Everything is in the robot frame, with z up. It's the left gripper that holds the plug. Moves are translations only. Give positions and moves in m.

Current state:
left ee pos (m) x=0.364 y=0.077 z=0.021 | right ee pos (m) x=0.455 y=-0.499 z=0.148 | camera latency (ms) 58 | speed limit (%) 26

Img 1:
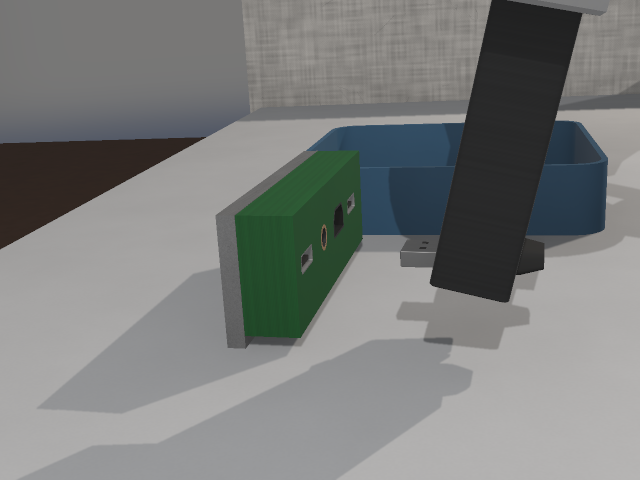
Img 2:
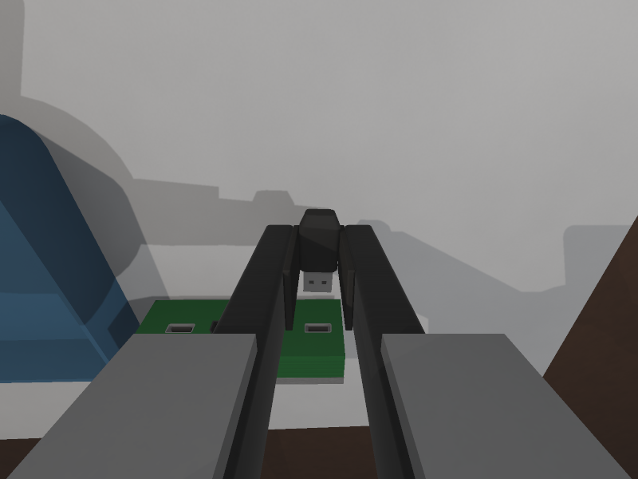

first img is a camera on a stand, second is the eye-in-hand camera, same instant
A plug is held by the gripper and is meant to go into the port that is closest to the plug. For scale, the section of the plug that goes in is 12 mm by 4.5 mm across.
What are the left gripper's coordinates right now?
x=0.364 y=0.077 z=0.021
